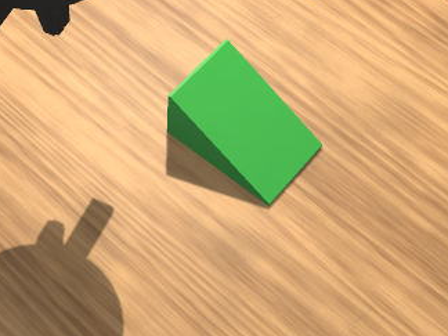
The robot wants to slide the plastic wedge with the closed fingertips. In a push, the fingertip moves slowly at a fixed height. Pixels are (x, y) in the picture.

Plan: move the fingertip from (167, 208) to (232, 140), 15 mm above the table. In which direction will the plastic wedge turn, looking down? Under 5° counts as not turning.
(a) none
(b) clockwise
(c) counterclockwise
c
